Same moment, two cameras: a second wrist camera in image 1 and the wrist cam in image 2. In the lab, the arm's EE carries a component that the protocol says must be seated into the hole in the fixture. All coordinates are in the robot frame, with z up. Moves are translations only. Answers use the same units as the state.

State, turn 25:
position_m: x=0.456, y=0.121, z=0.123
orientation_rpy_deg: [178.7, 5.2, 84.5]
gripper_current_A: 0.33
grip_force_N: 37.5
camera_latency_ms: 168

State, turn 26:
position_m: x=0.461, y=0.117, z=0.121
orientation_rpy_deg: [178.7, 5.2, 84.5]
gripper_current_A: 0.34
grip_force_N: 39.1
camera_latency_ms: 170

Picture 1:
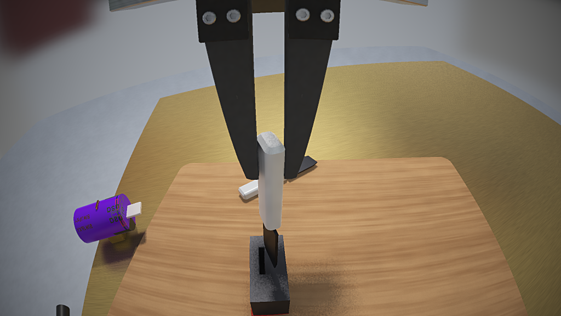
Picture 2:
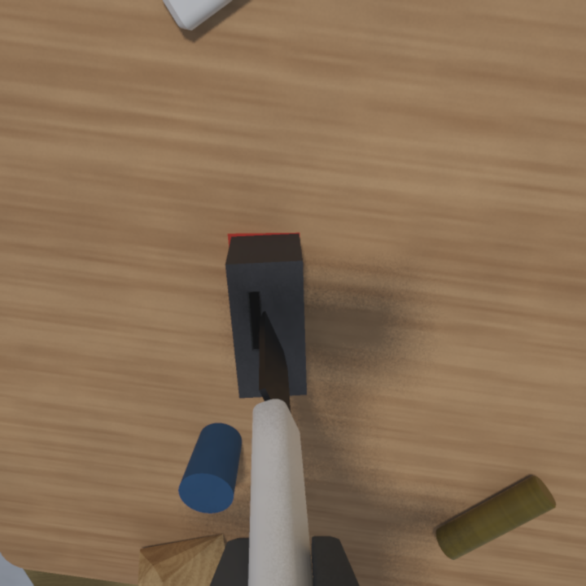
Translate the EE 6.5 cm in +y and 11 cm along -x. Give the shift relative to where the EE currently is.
x=-0.110, y=0.065, z=0.000
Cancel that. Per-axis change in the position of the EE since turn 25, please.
x=0.005, y=-0.004, z=-0.002
